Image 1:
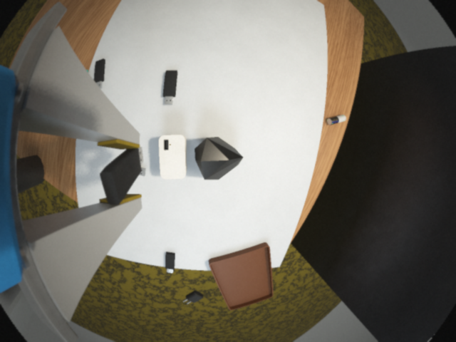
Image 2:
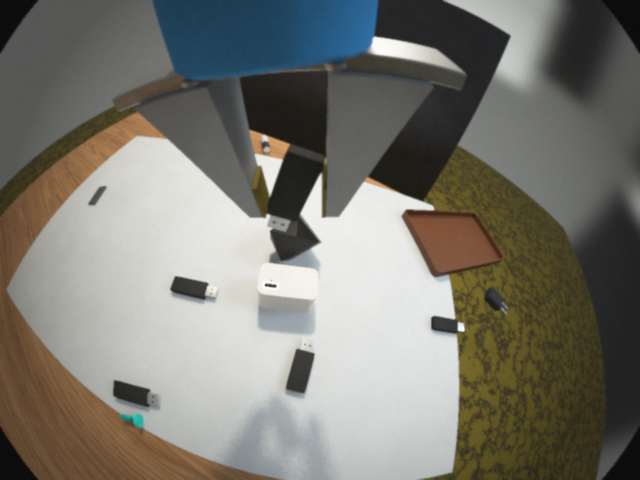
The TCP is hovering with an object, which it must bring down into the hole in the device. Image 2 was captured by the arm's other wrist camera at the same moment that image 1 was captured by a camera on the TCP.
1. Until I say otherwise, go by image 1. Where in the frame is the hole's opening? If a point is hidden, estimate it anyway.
[166, 144]
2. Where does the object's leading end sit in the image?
[140, 154]
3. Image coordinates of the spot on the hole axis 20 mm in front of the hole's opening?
[163, 145]
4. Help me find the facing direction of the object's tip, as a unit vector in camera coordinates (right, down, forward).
[-0.20, -0.39, 0.90]
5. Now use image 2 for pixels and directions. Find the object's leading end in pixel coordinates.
[276, 226]
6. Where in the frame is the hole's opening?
[270, 285]
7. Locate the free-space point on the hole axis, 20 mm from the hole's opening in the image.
[271, 275]
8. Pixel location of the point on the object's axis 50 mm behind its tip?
[304, 160]
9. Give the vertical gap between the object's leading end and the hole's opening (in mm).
89.1 mm
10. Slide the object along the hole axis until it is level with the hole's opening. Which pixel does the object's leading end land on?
[271, 290]
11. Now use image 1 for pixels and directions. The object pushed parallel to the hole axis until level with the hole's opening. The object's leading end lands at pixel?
[162, 146]
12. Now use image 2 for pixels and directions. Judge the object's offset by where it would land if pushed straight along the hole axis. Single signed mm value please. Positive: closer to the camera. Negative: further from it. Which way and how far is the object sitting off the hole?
5.2
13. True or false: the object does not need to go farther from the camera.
False
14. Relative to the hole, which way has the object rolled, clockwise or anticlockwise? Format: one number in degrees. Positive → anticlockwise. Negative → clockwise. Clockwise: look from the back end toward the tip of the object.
0
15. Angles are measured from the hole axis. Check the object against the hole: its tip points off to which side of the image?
Left
